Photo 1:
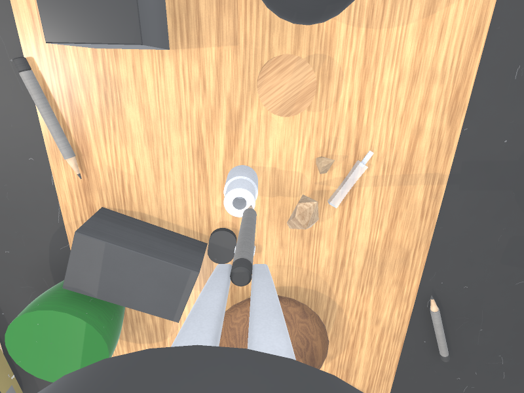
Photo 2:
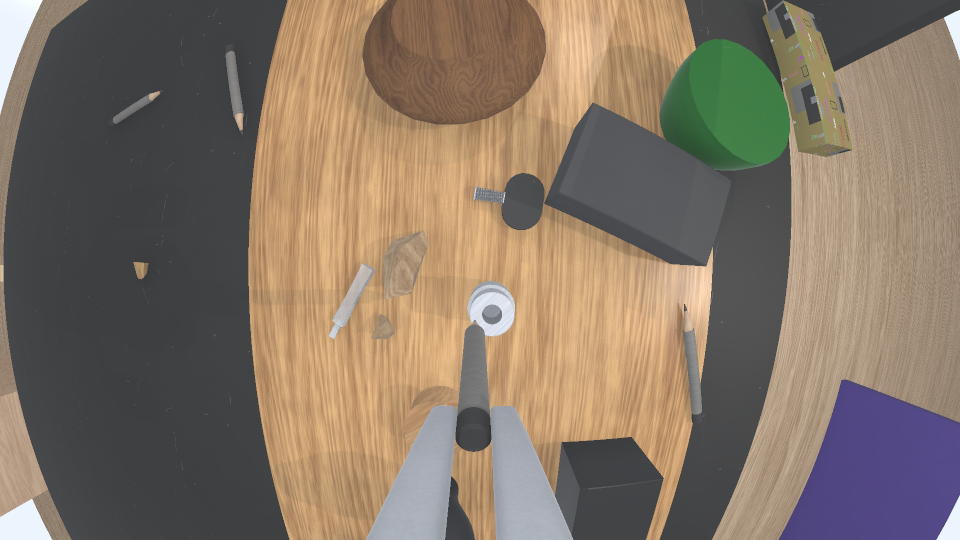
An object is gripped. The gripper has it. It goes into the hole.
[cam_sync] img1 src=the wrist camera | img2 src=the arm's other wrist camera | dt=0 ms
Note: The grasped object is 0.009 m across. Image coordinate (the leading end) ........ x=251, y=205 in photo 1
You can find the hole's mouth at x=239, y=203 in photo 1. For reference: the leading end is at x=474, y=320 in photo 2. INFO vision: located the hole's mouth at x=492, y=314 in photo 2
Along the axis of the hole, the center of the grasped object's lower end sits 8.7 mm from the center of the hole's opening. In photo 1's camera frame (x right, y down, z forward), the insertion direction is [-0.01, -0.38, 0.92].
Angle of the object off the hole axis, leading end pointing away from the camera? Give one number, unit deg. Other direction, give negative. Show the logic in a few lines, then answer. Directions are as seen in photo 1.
If it were straight, the object would be seen about 24° from end-on
It's seen about 17° from end-on
Its back end leans 24 - 17 = 7° toward the camera, so its leading end points away from the camera
=> 7
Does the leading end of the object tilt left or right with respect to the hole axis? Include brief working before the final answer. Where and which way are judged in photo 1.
Leading end at x=251, y=205
50 mm back along its center line: x=247, y=232
If it were straight, that would be at x=249, y=241
The difference has a component of 3.1 px left
At about 1.77 px/mm, that's 3.1 / 1.77 = 1.8 mm
Its back end leans asin(1.8 / 50) = 2° that way, so its leading end points right
=> right
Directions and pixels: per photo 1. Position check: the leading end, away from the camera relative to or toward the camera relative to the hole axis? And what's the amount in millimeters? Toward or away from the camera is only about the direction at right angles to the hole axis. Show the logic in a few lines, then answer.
Leading end at x=251, y=205, hole at x=239, y=203
Gap along the axis ≈ 8.7 mm
Pushed straight in, it lands at x=251, y=200
Its miss has a component of 3.3 px toward the camera
Scale that way ≈ 1.23 px/mm
Offset = 3.3 / 1.23 = 2.7 mm
=> 2.7 mm toward
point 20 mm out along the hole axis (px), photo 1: x=238, y=215
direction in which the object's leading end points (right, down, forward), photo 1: [0.01, -0.27, 0.96]
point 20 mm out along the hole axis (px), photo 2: x=492, y=321
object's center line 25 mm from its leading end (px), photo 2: x=474, y=338
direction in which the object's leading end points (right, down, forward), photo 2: [-0.01, -0.17, 0.99]
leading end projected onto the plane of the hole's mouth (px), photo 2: x=475, y=317
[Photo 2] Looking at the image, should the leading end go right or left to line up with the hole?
right
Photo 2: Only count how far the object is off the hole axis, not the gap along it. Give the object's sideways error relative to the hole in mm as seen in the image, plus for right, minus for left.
-8.8 mm
